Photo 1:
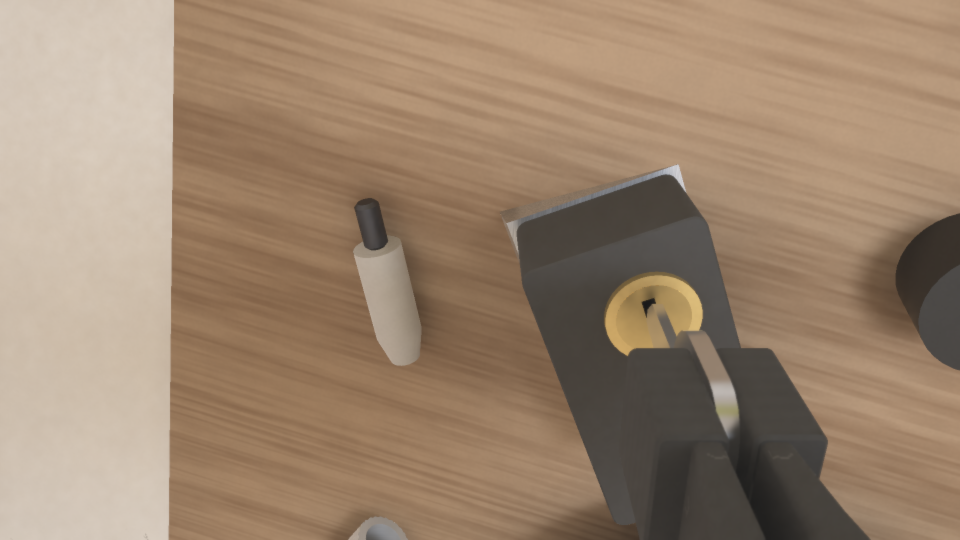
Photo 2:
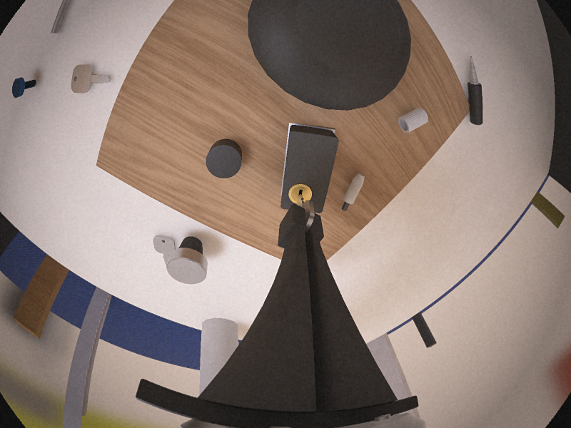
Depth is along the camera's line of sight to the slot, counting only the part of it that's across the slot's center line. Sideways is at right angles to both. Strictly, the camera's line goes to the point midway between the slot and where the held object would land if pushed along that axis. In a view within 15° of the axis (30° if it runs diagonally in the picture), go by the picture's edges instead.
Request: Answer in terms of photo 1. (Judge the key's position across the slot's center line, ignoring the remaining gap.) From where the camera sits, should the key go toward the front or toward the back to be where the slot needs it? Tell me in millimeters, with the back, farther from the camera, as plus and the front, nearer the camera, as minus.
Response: +1.0 mm
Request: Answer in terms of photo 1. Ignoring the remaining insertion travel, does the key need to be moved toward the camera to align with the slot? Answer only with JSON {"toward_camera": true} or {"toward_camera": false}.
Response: {"toward_camera": false}
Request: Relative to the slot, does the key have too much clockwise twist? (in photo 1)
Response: Yes.
